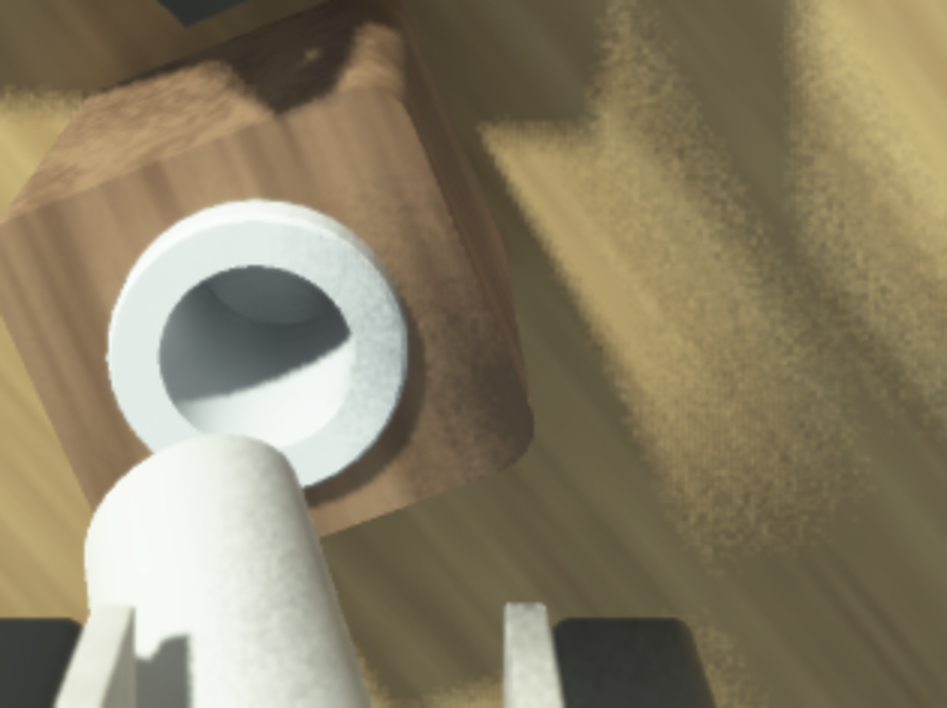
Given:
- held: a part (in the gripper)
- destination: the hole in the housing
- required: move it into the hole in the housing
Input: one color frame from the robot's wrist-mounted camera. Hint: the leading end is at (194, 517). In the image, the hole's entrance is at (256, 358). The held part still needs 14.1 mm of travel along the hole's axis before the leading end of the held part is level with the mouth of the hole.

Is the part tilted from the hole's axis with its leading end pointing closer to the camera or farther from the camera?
Closer

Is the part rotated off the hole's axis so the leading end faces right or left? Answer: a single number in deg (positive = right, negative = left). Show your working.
Leading end at (194, 517)
10 mm back along its center line: (225, 659)
If it were straight, that would be at (163, 647)
The difference has a component of 63.4 px right
At about 17.36 px/mm, that's 63.4 / 17.36 = 3.7 mm
Its tail end leans asin(3.7 / 10) = 22° that way, so its leading end points left
So: -22

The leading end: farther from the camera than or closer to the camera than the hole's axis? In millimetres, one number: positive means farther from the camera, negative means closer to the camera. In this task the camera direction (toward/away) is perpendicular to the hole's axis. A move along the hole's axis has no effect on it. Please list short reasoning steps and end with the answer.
Leading end at (194, 517), hole at (256, 358)
Gap along the axis ≈ 14.1 mm
Pushed straight in, it lands at (226, 383)
Its miss has a component of 30.6 px farther from the camera
Scale that way ≈ 12.05 px/mm
Offset = 30.6 / 12.05 = 2.5 mm
So: 2.5

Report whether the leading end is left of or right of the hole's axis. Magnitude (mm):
Left, 1.9 mm
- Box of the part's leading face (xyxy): [96, 435, 286, 597]
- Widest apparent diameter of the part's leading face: 204 px
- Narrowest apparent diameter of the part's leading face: 143 px
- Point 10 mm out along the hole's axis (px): (238, 445)
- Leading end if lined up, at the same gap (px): (230, 488)
